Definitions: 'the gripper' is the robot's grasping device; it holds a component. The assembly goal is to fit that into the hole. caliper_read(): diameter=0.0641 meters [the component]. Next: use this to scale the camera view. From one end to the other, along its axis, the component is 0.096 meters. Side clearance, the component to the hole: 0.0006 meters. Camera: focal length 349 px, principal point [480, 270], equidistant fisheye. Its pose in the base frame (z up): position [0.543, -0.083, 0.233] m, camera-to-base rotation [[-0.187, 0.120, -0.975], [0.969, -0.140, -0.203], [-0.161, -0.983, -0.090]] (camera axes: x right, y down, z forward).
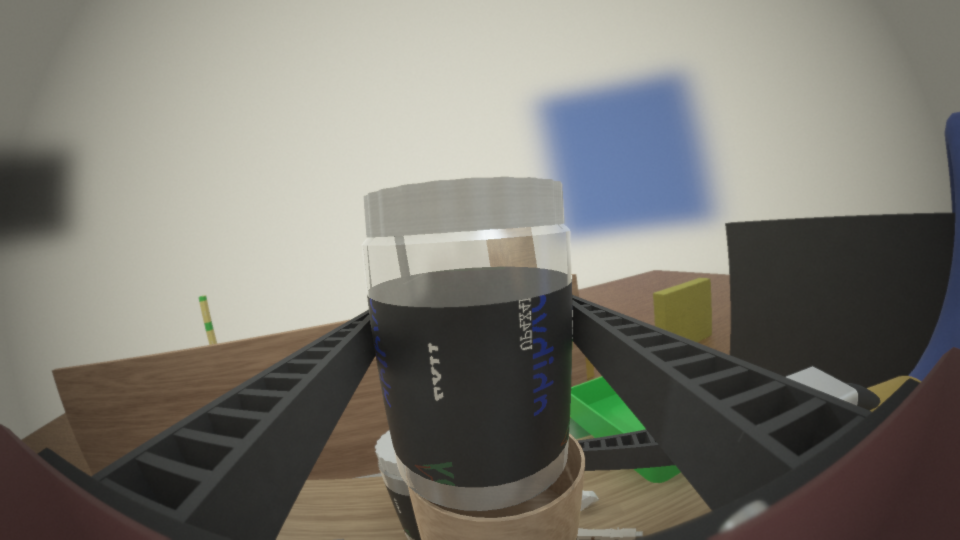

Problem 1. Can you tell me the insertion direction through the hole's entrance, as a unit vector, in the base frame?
[0.01, -0.09, -1.00]
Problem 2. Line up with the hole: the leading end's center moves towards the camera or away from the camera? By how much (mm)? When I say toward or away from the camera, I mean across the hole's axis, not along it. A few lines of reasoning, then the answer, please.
Leading end at [482, 454], hole at [494, 457]
Gap along the axis ≈ 1.4 mm
Pushed straight in, it lands at [482, 457]
Its miss has a component of 1.7 px away from the camera
Scale that way ≈ 1.5 px/mm
Offset = 1.7 / 1.5 = 1.1 mm
=> 1.1 mm towards
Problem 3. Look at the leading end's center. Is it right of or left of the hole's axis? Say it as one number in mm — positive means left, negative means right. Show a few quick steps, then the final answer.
Leading end at [482, 454], hole at [494, 457]
Gap along the axis ≈ 1.4 mm
Pushed straight in, it lands at [482, 457]
Its miss has a component of 11.8 px left
Scale that way ≈ 2.64 px/mm
Offset = 11.8 / 2.64 = 4.5 mm
=> 4.5
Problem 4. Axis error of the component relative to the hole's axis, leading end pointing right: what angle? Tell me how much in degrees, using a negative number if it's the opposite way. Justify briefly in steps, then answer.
Leading end at [482, 454]
50 mm back along its center line: [472, 332]
If it were straight, that would be at [471, 330]
The difference has a component of 1.0 px right
At about 3.04 px/mm, that's 1.0 / 3.04 = 0.3 mm
Its tail end leans asin(0.3 / 50) = 0° that way
=> 0
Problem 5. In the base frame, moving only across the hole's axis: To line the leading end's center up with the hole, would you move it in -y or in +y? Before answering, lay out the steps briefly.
Move right ≈ 4.5 mm, along [-0.21, 0.97, -0.09]
Move away from the camera ≈ -1.1 mm, along [-0.98, -0.21, 0.01]
y: 4.5 × 0.97 + -1.1 × -0.21 = 4.6 mm
=> +y
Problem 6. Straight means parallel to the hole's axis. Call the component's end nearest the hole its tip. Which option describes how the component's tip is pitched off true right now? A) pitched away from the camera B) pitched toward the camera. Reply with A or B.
A
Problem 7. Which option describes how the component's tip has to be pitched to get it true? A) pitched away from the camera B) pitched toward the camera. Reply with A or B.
B
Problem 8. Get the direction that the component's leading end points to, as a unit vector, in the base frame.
[-0.03, -0.10, -0.99]
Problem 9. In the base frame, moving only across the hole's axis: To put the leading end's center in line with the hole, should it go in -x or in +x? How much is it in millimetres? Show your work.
Move right ≈ 4.5 mm, along [-0.21, 0.97, -0.09]
Move away from the camera ≈ -1.1 mm, along [-0.98, -0.21, 0.01]
x: 4.5 × -0.21 + -1.1 × -0.98 = 0.1 mm
=> 0.1 mm +x
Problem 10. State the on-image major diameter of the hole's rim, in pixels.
173
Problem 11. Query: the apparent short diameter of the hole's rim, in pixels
100
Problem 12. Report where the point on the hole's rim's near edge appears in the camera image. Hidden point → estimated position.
[500, 517]
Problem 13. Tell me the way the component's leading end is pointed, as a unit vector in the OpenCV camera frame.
[0.06, 0.99, 0.14]
